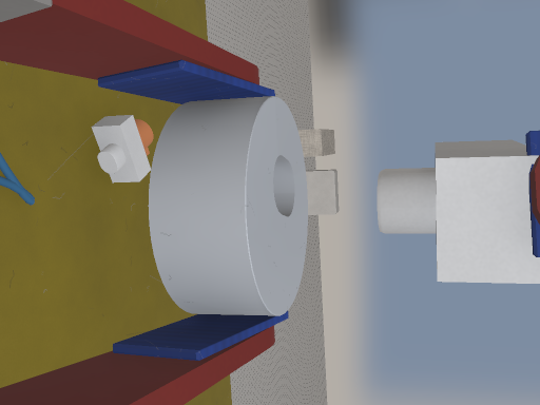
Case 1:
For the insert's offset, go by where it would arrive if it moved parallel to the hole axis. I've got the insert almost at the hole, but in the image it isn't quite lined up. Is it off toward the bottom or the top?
bottom
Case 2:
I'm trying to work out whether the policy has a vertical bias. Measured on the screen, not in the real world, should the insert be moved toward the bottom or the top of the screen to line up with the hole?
Top
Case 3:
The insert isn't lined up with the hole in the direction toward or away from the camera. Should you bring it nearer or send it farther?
Farther
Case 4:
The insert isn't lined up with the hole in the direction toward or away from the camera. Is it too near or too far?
Too near
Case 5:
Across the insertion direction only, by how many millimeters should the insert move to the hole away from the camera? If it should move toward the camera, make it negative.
+3.5 mm
